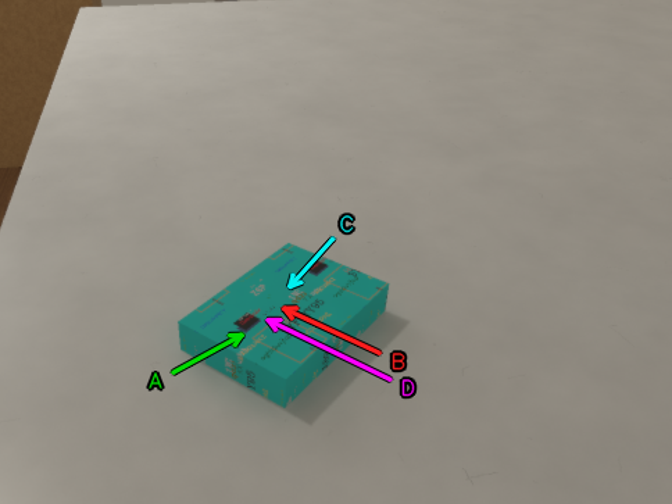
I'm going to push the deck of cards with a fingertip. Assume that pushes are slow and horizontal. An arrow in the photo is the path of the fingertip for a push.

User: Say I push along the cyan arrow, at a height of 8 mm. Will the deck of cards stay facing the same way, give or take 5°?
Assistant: No.
